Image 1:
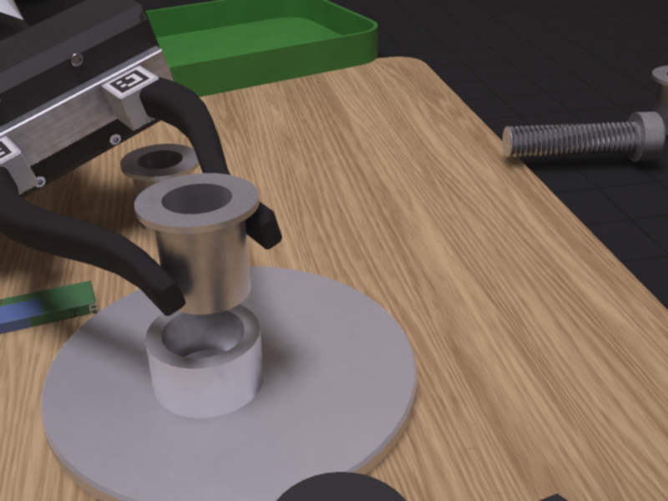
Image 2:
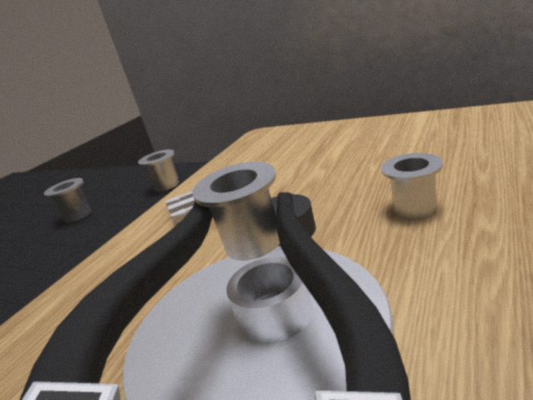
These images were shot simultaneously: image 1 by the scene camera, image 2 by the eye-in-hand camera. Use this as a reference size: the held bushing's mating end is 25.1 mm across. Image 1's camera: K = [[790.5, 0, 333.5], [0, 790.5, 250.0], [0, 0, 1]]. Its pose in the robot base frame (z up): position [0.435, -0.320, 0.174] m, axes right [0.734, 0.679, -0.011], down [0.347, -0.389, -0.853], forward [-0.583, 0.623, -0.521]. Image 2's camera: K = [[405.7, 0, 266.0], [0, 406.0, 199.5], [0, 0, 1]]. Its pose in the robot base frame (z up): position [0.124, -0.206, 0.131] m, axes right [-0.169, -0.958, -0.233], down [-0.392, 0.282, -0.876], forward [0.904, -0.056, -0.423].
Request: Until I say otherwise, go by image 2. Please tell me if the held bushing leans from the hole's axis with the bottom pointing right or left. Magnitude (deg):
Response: right, 1°
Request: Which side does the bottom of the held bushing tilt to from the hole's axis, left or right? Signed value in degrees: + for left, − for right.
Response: -1
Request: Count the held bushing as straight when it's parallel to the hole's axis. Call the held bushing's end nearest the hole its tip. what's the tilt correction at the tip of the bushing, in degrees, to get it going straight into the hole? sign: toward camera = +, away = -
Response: +2°
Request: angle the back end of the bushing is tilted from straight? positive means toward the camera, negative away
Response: +2°
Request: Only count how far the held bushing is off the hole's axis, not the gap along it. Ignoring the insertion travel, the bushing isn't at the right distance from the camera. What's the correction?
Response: Bring it closer to the camera.
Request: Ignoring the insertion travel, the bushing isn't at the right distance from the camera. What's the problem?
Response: It's too far from the camera.
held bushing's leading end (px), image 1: (207, 290)
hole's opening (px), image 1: (203, 331)
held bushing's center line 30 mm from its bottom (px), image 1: (197, 198)
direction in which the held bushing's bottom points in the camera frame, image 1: [0.02, 0.87, 0.49]
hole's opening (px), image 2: (265, 280)
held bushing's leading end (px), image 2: (253, 242)
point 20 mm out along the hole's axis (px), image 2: (253, 242)
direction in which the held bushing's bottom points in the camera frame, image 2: [0.24, 0.86, 0.45]
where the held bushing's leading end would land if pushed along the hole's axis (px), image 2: (262, 274)
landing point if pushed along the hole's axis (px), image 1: (213, 337)
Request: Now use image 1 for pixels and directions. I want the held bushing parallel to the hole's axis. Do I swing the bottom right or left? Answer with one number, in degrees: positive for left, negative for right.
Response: 0
